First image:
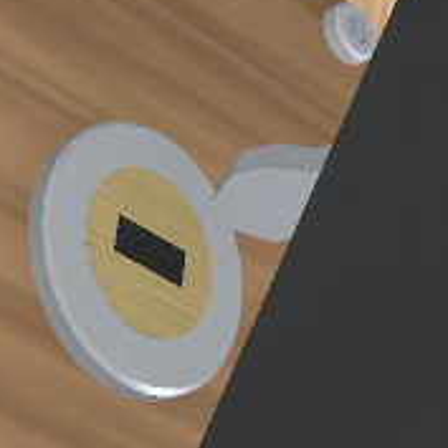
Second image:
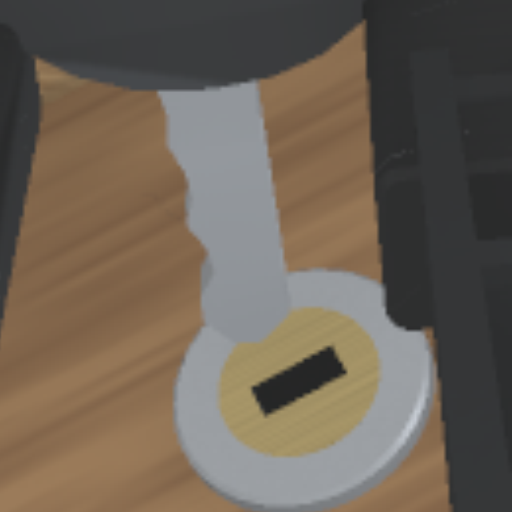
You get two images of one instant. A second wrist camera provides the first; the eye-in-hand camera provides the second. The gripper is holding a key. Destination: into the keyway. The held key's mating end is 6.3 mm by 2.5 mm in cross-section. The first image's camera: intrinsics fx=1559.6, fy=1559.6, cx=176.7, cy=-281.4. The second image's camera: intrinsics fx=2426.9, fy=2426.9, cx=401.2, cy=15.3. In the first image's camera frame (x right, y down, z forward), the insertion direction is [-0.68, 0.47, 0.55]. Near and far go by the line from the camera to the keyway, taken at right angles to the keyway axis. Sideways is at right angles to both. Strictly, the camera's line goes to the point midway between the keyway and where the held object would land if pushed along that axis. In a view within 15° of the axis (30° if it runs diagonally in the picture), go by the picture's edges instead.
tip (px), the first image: [220, 203]
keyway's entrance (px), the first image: [150, 251]
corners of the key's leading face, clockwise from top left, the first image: [218, 181], [231, 202], [222, 226], [208, 205]
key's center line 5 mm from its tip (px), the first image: [281, 188]
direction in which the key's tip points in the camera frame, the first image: [-0.82, 0.36, 0.46]
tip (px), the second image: [247, 328]
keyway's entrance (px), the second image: [298, 380]
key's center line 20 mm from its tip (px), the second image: [216, 147]
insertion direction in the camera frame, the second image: [0.24, 0.60, 0.77]
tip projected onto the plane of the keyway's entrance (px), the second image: [281, 386]
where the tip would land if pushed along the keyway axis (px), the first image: [137, 239]
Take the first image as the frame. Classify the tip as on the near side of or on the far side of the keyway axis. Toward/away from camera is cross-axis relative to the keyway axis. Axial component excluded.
near side
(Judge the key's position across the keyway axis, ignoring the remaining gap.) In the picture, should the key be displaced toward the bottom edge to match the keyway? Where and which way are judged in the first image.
Yes
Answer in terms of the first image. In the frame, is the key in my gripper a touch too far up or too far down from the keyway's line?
up
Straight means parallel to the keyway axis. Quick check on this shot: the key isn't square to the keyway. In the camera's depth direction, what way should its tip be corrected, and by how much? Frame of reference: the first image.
Away from the camera, 9°
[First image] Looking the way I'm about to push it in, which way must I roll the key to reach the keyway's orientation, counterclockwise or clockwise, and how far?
Counterclockwise, 20°.
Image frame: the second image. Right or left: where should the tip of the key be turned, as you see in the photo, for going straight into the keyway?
right
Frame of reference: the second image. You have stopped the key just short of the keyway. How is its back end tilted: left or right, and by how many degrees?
Right, 11°
